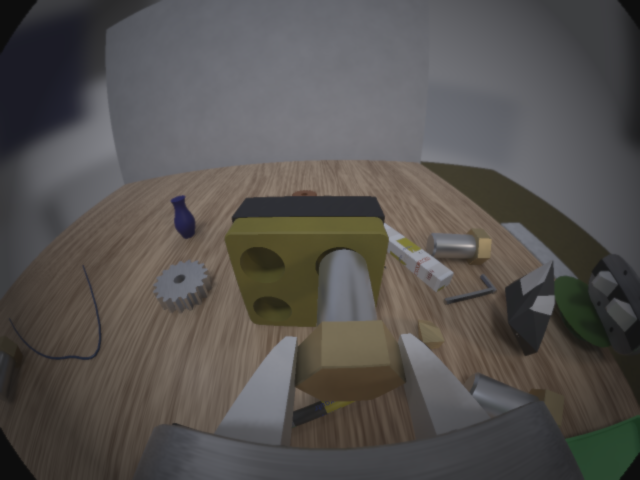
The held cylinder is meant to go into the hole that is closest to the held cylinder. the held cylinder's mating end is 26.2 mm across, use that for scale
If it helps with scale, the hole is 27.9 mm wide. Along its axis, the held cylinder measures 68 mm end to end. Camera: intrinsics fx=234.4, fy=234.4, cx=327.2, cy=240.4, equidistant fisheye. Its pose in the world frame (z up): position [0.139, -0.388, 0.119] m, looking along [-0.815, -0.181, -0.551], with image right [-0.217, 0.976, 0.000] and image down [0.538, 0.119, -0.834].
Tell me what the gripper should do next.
Move the held cylinder 2.0 mm left and 4.1 mm away from the camera. Then push it straight in.
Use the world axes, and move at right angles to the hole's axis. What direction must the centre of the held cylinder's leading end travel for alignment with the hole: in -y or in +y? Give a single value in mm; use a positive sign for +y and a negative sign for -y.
-1.6
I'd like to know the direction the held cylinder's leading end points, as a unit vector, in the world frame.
[-0.98, -0.22, 0.00]
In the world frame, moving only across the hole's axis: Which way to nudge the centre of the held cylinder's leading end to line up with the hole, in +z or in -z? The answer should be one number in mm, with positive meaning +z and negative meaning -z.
-4.3
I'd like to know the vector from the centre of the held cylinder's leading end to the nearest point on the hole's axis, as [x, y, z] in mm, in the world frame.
[0.3, -1.6, -4.3]
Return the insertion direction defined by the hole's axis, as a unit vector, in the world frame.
[-0.98, -0.22, 0.00]
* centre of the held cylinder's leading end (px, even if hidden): (343, 266)
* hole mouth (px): (339, 266)
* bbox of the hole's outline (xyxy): [315, 247, 363, 283]
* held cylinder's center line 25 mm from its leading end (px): (345, 300)
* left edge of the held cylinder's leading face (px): (322, 268)
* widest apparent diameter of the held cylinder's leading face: 40 px
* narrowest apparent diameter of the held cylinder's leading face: 31 px
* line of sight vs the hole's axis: 40 deg
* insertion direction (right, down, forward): [0.00, -0.55, 0.83]
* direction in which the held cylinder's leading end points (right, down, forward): [0.00, -0.55, 0.83]
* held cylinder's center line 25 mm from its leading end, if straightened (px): (345, 300)
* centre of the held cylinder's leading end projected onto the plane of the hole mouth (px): (342, 260)
